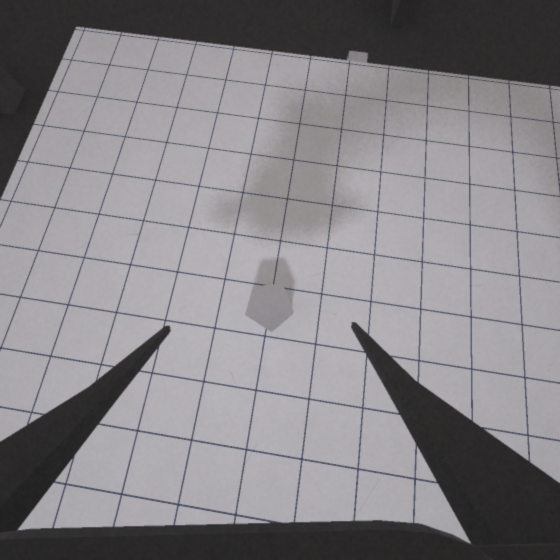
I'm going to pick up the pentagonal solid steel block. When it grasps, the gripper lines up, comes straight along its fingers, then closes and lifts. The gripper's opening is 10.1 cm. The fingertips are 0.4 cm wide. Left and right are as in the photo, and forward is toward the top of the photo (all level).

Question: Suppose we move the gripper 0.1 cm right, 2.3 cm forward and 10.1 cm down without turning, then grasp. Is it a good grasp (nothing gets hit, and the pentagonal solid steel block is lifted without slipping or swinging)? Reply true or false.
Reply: true
